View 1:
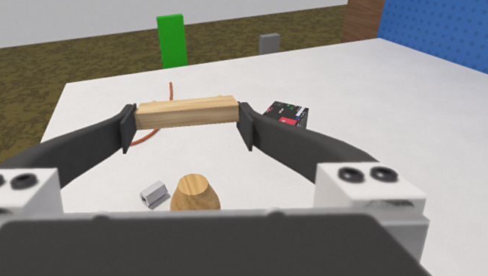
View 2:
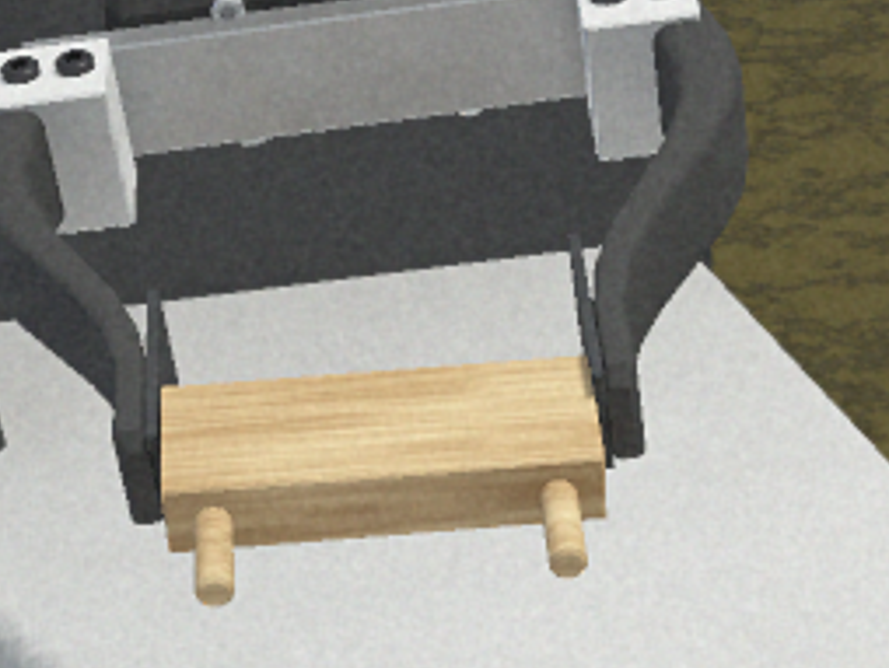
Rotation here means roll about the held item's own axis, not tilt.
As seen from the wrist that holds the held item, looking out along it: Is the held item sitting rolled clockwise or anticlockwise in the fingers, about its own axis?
Anticlockwise
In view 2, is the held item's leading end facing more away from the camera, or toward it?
Toward
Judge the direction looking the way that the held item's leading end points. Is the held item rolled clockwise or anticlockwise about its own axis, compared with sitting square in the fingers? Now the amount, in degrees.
4° anticlockwise
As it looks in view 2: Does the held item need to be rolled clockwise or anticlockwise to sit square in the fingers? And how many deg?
4° anticlockwise
